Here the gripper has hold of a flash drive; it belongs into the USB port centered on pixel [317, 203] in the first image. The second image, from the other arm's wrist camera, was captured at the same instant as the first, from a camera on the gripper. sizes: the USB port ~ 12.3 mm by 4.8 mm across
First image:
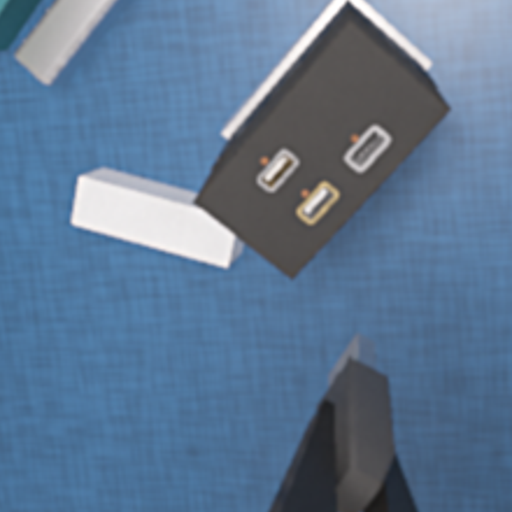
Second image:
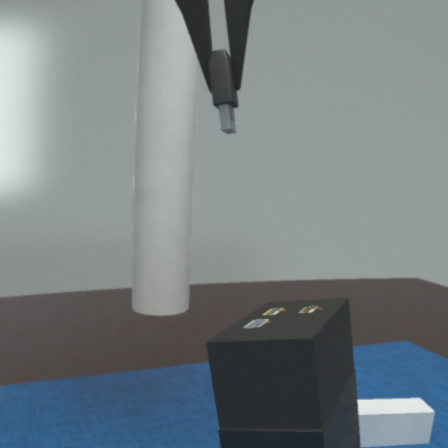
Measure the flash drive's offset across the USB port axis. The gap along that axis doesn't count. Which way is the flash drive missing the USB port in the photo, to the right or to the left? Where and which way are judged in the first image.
It's missing it to the right.
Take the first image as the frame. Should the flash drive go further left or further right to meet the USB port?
left
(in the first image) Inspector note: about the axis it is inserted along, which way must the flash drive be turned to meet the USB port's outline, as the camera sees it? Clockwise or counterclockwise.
clockwise
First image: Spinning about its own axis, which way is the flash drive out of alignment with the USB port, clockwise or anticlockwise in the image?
It's out anticlockwise.
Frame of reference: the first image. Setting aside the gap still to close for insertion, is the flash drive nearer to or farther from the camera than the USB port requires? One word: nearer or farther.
farther
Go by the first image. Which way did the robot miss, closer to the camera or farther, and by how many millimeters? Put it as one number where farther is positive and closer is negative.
+3 mm
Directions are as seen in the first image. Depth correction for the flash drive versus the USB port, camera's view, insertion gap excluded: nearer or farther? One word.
nearer
